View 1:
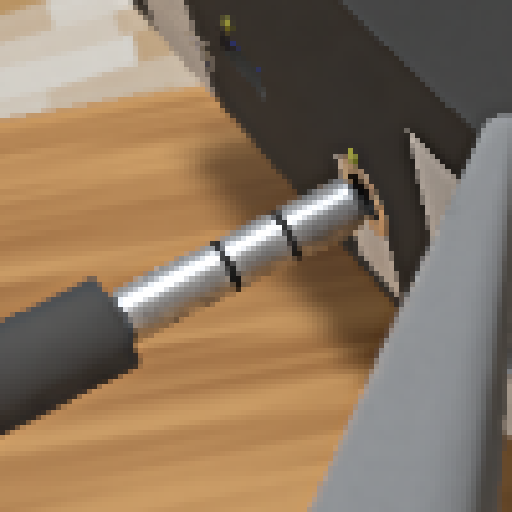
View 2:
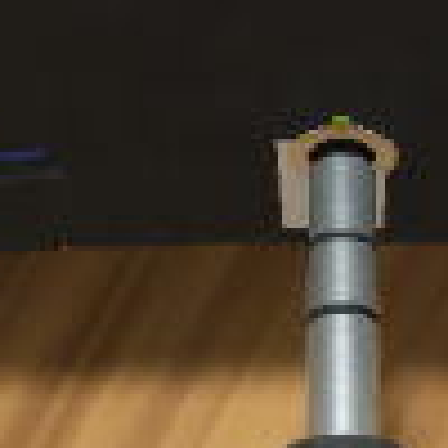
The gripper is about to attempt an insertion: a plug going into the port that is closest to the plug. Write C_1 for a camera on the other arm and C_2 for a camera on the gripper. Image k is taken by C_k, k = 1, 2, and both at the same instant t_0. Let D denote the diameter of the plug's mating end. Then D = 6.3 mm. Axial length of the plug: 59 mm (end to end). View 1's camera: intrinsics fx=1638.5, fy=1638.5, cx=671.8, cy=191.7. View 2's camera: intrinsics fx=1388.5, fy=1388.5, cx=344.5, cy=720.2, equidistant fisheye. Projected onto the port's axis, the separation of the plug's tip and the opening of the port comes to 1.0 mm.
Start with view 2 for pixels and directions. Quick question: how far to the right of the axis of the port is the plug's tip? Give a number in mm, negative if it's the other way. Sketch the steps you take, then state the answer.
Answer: Leading end at [341, 165], port at [341, 156]
Gap along the axis ≈ 1.0 mm
Pushed straight in, it lands at [341, 156]
Its miss has a component of 0.3 px to the right
Scale that way ≈ 10.49 px/mm
Offset = 0.3 / 10.49 = 0.0 mm
So: 0.0
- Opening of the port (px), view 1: [364, 196]
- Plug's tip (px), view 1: [356, 200]
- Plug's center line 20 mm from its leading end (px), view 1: [200, 279]
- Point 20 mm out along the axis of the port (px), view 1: [208, 274]
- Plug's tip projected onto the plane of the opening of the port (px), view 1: [364, 196]
